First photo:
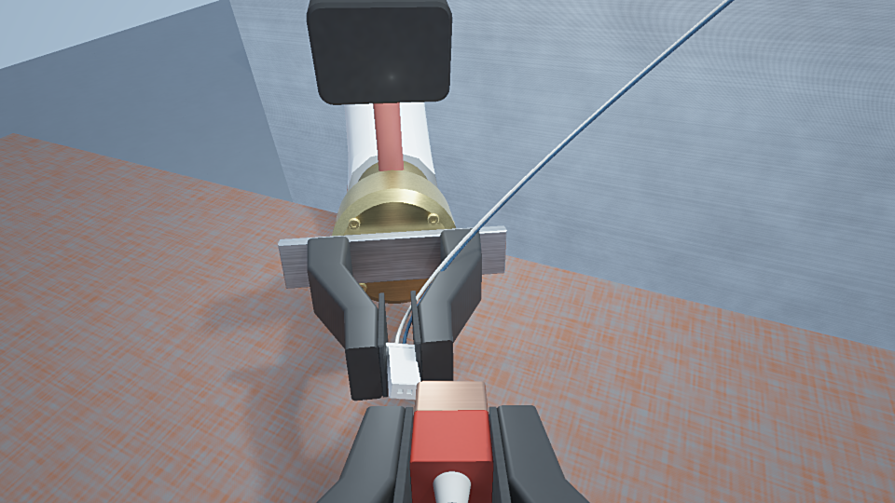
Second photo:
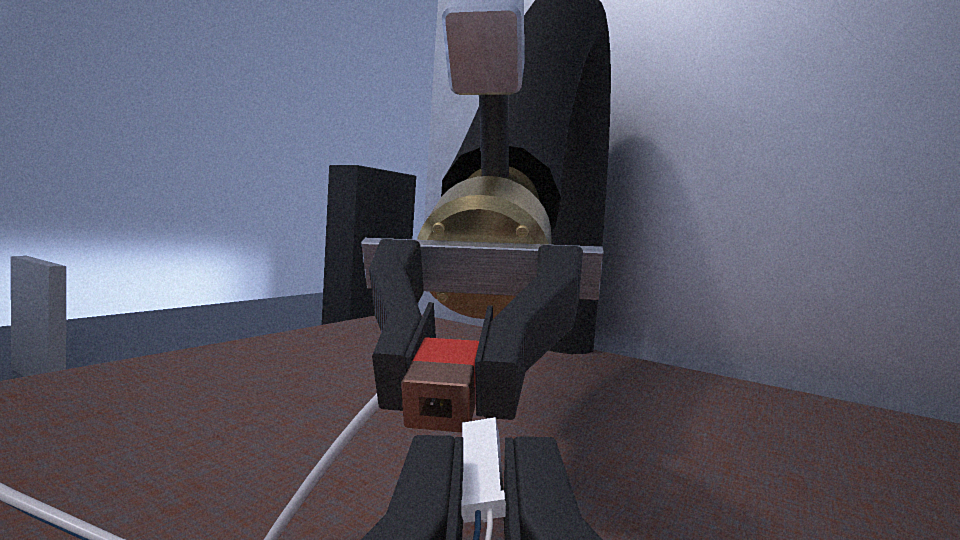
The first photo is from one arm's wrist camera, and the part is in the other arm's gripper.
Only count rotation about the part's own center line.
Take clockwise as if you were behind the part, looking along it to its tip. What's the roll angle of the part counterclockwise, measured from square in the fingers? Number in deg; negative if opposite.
11

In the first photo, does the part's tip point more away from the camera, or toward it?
toward
